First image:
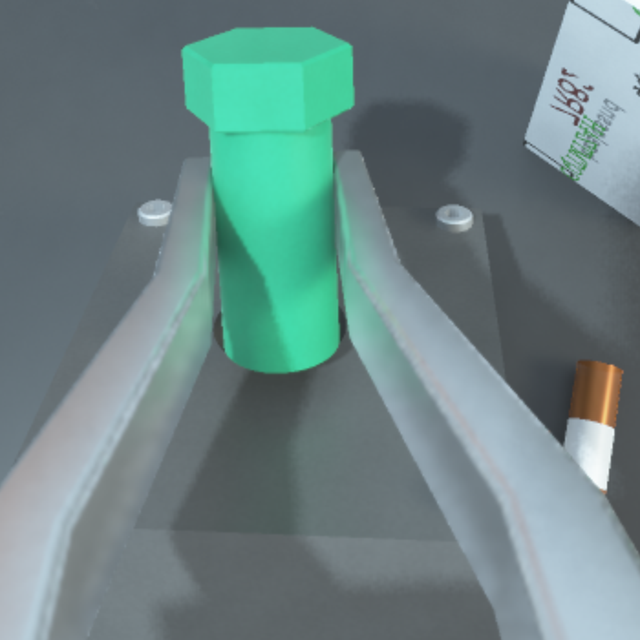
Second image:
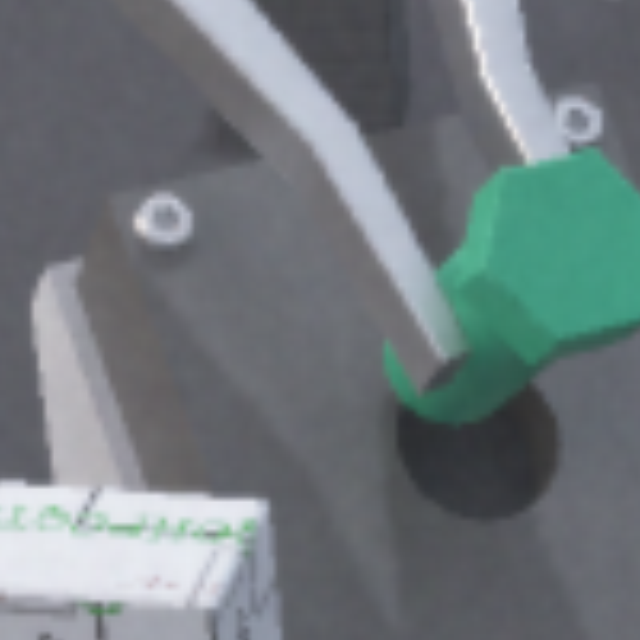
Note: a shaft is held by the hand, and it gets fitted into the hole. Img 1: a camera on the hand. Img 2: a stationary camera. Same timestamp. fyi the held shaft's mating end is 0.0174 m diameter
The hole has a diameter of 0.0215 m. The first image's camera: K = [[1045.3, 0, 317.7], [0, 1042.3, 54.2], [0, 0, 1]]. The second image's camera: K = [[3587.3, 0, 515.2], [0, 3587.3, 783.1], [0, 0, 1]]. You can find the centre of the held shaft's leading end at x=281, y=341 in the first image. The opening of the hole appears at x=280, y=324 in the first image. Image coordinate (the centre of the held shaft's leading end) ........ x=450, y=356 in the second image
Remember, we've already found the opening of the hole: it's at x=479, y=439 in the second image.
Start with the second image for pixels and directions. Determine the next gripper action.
Swing the shaft's back end 4 deg to the left and 6 deg toward the top of the picture, pivoting on its tip. Move the shaft 5 mm to the right and 9 mm toward the bottom of the picture. Then push it straight in.
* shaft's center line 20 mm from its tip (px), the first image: x=275, y=219
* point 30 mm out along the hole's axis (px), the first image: x=273, y=159
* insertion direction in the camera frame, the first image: [0.02, 0.93, 0.37]
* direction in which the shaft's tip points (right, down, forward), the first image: [0.04, 0.96, 0.26]
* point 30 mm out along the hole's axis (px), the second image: x=544, y=350
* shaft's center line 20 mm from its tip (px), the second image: x=501, y=311
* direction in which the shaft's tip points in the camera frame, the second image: [-0.32, 0.16, 0.93]
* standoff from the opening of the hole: 4 mm
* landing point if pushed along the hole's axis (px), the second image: x=441, y=369
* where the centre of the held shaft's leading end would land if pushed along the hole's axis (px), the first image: x=282, y=365
